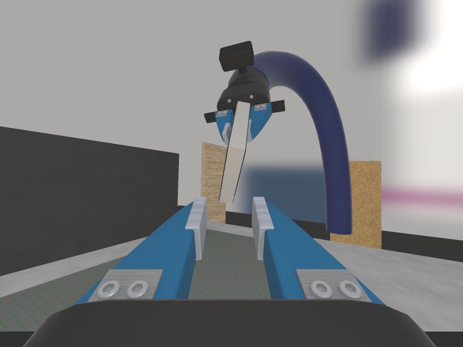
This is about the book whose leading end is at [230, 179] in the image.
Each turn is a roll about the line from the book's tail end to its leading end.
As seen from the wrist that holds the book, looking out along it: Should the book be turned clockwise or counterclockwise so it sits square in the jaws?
clockwise

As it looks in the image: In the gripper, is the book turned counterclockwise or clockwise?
clockwise
